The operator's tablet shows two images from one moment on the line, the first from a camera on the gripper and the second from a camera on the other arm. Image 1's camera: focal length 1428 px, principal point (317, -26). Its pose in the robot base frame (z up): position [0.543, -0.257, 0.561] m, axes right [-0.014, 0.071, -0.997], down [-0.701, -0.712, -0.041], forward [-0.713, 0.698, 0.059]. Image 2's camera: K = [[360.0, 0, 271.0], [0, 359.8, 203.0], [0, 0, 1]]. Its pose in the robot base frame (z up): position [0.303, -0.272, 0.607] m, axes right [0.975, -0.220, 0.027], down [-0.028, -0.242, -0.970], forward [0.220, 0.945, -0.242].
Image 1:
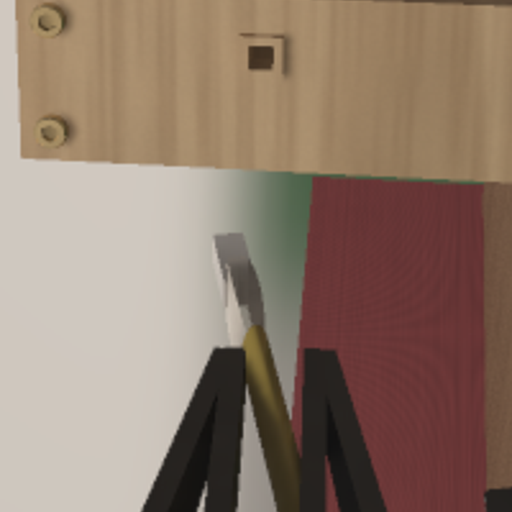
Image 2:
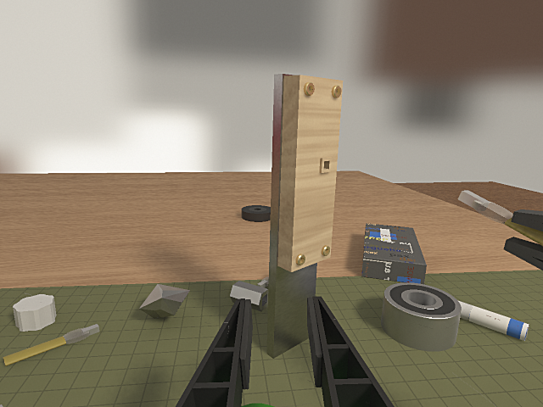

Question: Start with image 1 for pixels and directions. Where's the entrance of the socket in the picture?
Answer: (260, 58)

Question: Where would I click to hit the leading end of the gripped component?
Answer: (227, 245)

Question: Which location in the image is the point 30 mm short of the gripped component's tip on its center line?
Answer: (275, 432)

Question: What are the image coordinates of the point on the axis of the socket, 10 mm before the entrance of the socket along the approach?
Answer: (253, 79)

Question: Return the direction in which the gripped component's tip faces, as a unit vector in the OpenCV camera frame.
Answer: [-0.22, -0.47, 0.86]

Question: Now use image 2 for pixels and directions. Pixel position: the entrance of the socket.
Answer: (326, 165)

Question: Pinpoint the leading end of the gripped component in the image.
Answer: (462, 194)

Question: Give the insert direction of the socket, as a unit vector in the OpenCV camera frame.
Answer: [-0.67, -0.20, 0.71]

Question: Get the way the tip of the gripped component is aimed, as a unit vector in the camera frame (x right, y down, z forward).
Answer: [-0.47, -0.49, 0.73]

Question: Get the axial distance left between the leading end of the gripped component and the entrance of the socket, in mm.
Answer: 64.4 mm

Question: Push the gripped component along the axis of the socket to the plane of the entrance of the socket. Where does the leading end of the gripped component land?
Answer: (325, 171)

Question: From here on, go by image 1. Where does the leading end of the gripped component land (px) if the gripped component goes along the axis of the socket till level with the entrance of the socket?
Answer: (278, 63)

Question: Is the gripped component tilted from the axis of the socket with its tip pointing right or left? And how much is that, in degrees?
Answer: Left, 19°

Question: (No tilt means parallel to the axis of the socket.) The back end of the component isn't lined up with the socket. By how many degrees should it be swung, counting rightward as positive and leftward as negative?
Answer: -19°

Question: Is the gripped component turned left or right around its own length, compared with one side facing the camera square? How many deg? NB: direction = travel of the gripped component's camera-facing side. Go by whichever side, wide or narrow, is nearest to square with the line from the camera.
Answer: Hard to tell from this view: somewhere between 9° right and 38° right. I'd look again from closer, or from another side.

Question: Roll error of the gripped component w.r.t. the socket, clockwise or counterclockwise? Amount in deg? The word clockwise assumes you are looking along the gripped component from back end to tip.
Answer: Hard to tell from this view: somewhere between 23° clockwise and 6° counterclockwise. I'd look again from closer, or from another side.

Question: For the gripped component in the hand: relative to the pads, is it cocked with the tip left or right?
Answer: Left

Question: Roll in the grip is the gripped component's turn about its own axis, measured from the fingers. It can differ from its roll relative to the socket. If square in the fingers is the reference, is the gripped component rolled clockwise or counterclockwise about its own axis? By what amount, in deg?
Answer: Can't tell exactly from this view: somewhere between 17° clockwise and 11° counterclockwise. I'd look again from closer, or from another side.

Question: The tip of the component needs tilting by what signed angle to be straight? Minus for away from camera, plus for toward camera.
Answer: -8°

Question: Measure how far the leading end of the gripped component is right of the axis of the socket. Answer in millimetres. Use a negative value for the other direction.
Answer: 3.0

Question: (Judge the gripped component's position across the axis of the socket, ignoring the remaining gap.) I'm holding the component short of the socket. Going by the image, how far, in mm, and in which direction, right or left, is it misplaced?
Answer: 3.0 mm, right

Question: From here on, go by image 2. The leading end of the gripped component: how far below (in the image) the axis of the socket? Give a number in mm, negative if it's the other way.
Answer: 3.0
